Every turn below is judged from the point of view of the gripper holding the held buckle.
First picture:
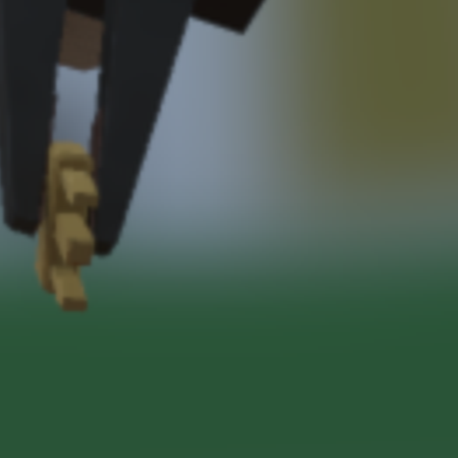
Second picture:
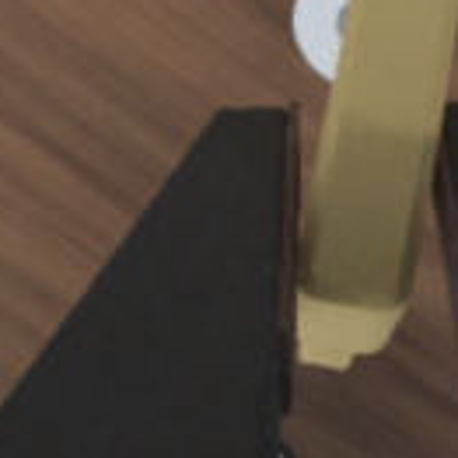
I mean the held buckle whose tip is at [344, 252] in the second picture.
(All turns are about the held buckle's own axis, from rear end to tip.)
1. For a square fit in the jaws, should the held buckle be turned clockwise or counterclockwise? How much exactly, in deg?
counterclockwise, 12°

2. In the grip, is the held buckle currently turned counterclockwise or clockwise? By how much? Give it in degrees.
clockwise, 12°
